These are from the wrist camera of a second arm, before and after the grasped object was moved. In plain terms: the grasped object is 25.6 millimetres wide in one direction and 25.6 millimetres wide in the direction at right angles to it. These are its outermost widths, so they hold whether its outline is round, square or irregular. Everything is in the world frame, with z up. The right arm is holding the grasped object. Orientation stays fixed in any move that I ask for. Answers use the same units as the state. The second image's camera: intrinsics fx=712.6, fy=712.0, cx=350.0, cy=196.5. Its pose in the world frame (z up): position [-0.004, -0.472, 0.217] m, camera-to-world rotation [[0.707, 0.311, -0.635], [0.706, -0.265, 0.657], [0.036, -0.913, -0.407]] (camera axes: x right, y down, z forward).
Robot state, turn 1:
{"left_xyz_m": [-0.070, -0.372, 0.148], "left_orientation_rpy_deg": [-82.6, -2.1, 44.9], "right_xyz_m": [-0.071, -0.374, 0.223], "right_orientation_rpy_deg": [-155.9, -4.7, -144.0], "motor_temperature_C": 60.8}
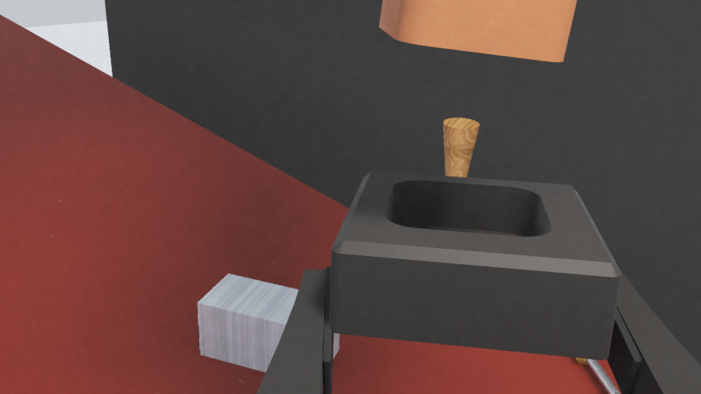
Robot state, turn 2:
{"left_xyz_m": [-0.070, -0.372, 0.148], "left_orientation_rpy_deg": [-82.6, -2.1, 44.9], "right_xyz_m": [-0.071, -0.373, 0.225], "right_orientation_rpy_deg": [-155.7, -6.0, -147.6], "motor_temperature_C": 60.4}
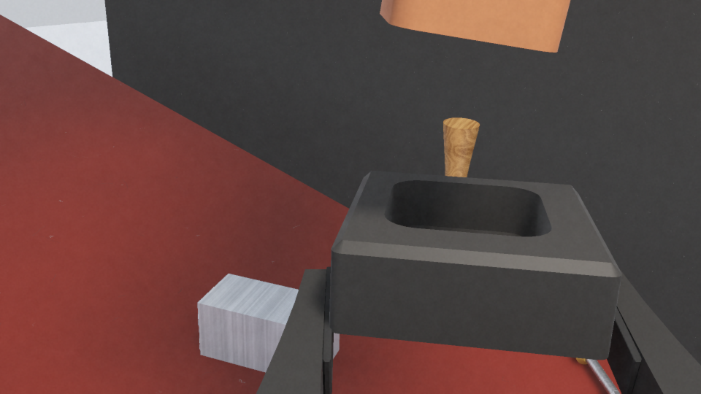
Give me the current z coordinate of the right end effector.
0.225

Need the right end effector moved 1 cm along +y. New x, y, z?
[-0.071, -0.363, 0.225]
